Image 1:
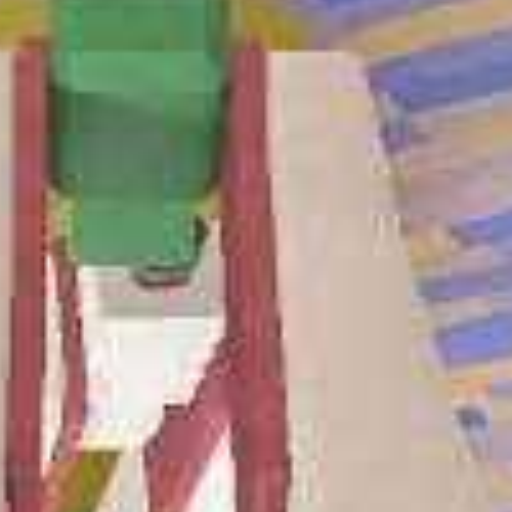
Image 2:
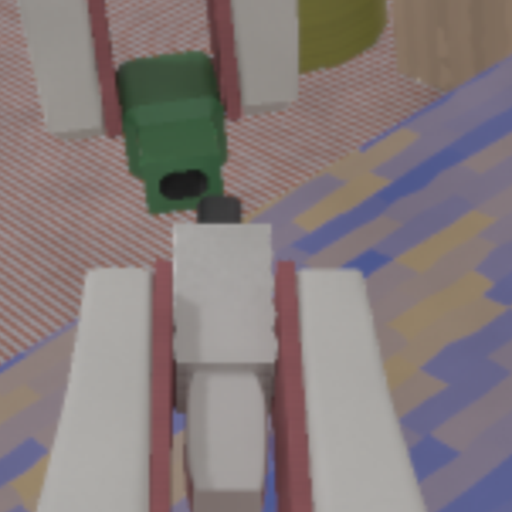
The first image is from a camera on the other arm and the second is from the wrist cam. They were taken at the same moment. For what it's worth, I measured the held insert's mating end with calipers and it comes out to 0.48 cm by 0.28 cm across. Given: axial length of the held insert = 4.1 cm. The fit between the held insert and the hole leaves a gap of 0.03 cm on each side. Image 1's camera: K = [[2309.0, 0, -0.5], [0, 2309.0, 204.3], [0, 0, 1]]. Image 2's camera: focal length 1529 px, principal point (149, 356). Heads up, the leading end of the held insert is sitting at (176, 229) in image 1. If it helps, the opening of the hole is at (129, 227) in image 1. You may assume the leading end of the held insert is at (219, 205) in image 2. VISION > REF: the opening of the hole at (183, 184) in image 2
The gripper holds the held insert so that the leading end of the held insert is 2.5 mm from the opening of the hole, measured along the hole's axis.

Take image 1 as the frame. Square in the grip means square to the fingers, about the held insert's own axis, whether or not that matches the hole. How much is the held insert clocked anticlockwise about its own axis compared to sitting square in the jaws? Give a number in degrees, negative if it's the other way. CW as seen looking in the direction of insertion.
0
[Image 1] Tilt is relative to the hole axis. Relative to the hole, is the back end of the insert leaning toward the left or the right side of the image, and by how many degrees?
Toward the left side, 7 degrees
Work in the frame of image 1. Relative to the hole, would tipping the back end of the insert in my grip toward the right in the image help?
Yes
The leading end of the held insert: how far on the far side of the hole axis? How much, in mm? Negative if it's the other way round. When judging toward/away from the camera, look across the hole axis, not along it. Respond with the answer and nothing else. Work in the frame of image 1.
1.8
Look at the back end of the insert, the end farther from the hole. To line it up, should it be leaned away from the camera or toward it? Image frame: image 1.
Toward it
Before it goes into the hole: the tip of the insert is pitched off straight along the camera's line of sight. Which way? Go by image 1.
Toward the lens
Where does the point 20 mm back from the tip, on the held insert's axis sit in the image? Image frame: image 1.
(137, 334)
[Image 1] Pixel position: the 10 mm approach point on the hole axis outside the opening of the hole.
(126, 302)
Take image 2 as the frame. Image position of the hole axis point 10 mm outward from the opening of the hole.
(192, 234)
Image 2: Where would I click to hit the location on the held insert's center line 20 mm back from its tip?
(223, 338)
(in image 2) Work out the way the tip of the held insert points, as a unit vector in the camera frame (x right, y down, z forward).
[0.02, -0.72, 0.70]
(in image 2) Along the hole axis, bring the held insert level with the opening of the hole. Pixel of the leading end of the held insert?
(217, 192)
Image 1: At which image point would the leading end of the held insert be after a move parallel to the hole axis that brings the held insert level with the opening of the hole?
(178, 209)
